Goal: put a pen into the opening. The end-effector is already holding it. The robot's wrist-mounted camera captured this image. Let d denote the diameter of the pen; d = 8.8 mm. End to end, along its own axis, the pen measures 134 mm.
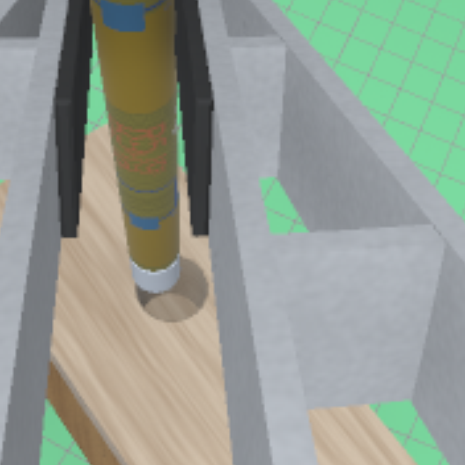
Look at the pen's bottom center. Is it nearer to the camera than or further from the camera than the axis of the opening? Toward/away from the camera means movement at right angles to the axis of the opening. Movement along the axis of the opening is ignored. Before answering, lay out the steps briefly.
Bottom at [156, 271], opening at [172, 287]
Gap along the axis ≈ 0.8 mm
Pushed straight in, it lands at [156, 273]
Its miss has a component of 14.1 px further from the camera
Scale that way ≈ 5.07 px/mm
Offset = 14.1 / 5.07 = 2.8 mm
Answer: Further

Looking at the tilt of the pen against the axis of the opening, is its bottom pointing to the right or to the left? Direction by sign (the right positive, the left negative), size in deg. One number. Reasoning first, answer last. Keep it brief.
Bottom at [156, 271]
50 mm back along its center line: [146, 159]
If it were straight, that would be at [154, 158]
The difference has a component of 8.5 px to the left
At about 7.29 px/mm, that's 8.5 / 7.29 = 1.2 mm
Its tail end leans asin(1.2 / 50) = 1° that way, so its bottom points to the right
Answer: 1

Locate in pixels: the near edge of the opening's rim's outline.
[171, 320]

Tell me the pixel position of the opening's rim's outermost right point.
[207, 287]

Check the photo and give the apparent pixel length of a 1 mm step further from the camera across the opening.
5.1
